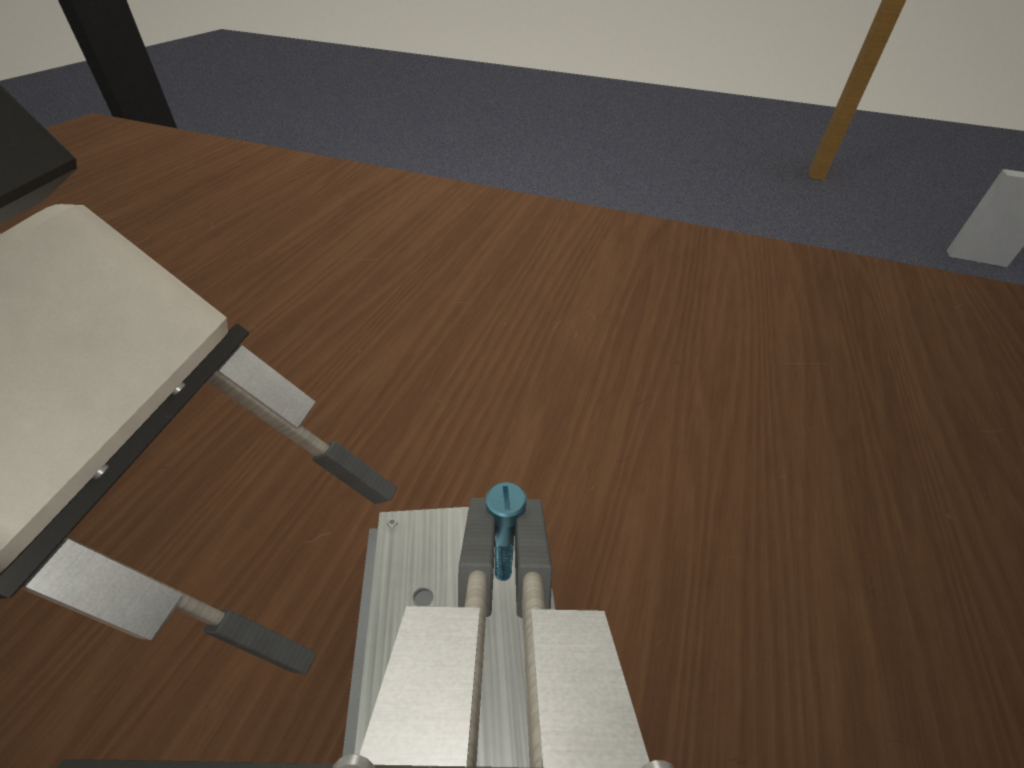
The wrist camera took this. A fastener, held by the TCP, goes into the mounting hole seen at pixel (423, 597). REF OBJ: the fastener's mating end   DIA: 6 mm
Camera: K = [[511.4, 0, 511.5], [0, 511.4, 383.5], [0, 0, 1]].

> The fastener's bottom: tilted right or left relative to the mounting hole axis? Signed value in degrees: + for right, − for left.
0.0

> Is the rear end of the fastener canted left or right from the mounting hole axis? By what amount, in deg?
0.0 degrees
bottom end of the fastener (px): (503, 573)
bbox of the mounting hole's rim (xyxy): [413, 587, 432, 606]
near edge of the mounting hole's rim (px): (423, 606)
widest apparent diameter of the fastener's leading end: 17 px
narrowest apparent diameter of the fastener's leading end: 16 px
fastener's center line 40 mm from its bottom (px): (506, 508)
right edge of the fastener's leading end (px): (511, 571)
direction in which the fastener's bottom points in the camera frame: [-0.03, 0.72, 0.69]
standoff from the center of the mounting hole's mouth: 15 mm
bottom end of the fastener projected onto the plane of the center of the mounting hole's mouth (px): (502, 592)
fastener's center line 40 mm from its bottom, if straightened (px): (506, 508)
